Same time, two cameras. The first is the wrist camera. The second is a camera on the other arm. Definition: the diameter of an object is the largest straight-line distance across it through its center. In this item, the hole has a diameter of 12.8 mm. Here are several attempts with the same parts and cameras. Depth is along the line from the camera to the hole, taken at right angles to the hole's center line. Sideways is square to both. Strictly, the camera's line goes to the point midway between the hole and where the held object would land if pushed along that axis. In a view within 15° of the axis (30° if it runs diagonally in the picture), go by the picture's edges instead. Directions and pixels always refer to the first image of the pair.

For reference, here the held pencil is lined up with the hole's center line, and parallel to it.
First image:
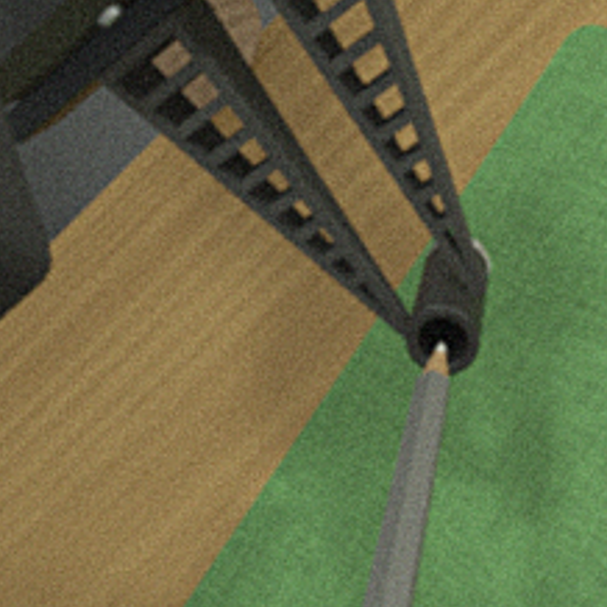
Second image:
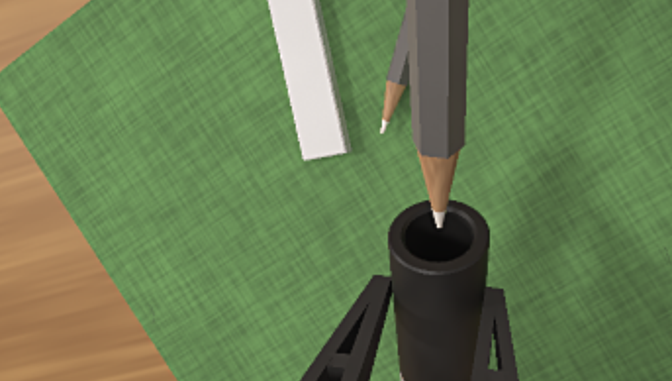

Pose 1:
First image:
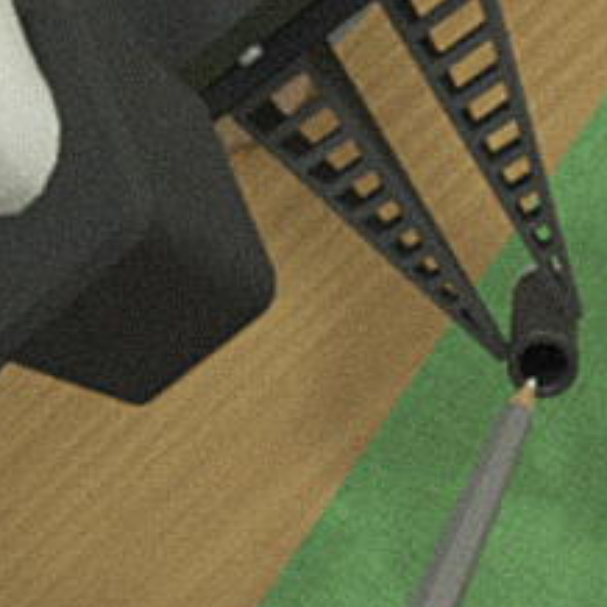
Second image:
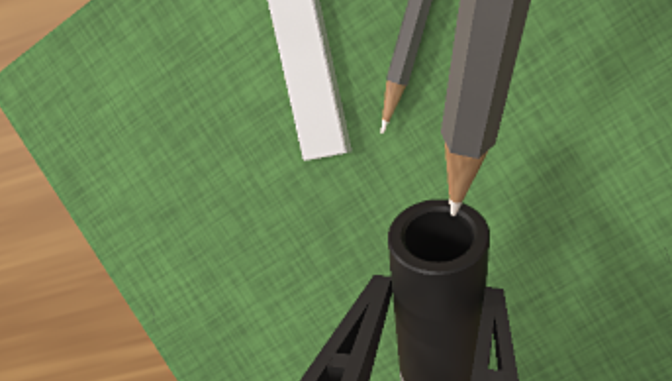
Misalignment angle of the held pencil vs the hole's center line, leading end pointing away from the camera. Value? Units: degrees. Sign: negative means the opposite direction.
2
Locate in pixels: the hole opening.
(542,366)

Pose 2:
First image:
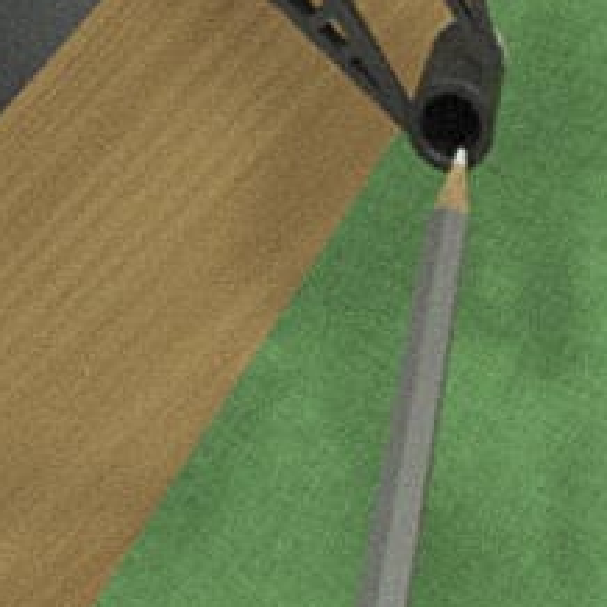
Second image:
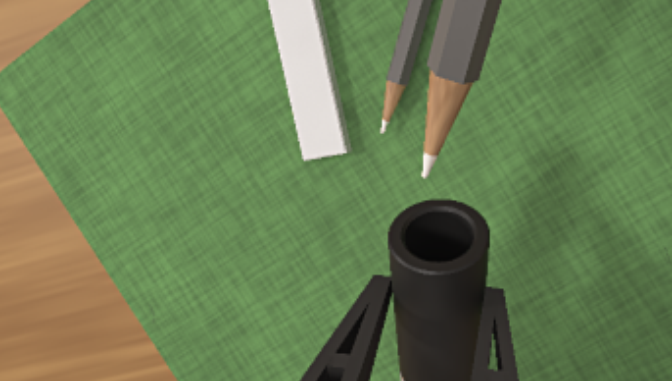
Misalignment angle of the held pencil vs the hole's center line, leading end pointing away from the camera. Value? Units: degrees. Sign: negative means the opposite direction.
-18
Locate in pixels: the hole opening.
(450,128)

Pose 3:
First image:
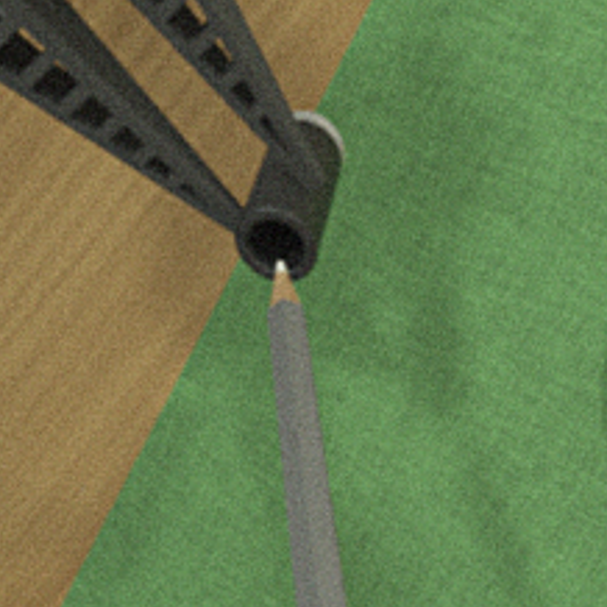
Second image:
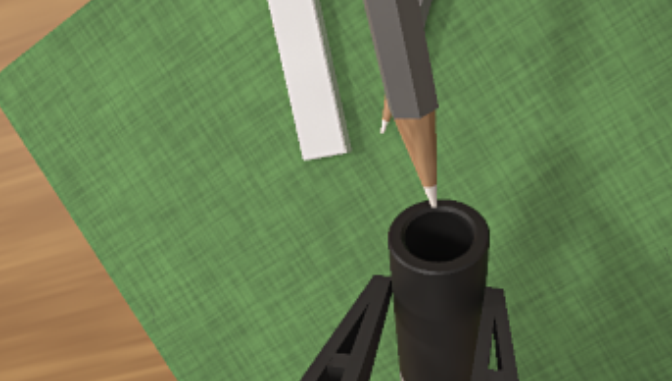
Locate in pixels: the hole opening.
(275,247)
